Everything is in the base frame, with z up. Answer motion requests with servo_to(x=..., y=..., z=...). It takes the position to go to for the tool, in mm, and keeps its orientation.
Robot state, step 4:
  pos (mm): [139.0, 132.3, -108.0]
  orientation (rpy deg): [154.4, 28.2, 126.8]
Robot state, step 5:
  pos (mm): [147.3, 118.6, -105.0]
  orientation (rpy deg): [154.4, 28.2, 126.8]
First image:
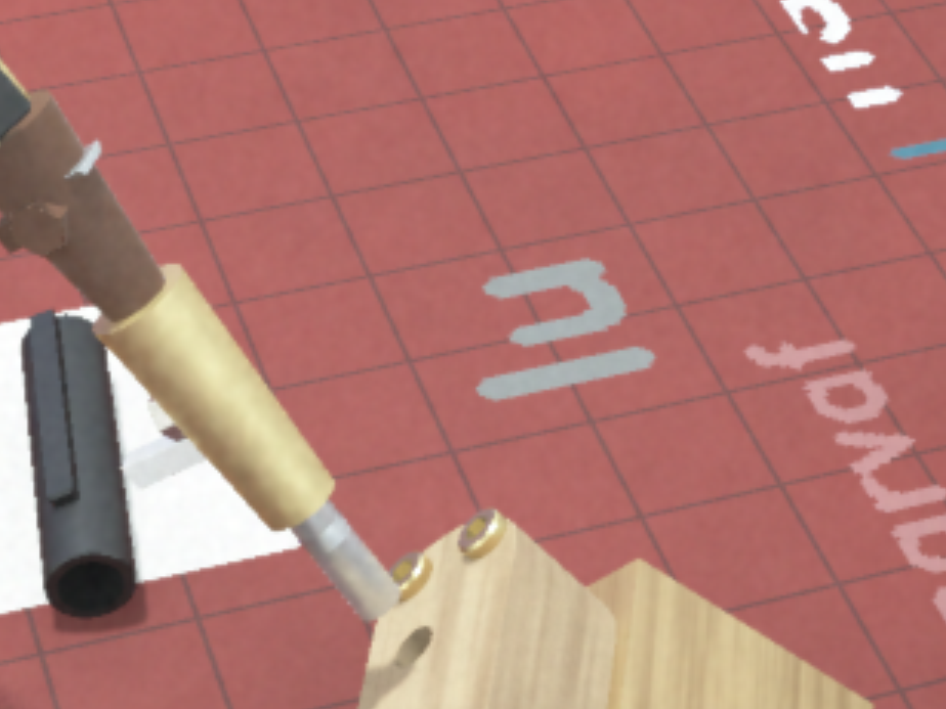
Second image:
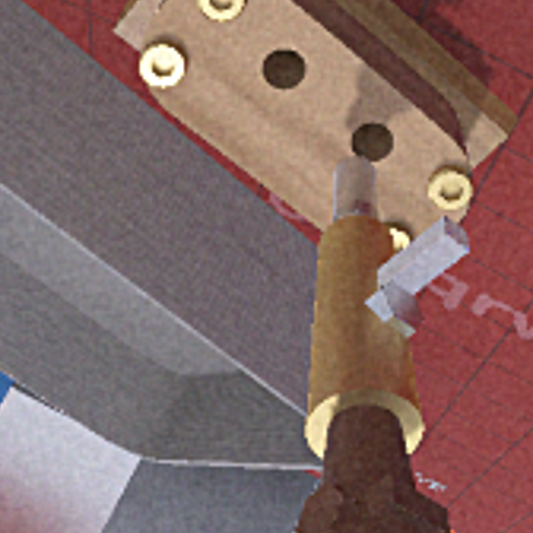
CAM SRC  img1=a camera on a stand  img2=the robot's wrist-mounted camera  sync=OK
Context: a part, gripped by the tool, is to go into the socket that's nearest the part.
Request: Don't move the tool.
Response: servo_to(x=147.3, y=118.6, z=-105.0)

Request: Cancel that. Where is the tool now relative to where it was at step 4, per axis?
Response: [8.3, -13.7, 3.0]
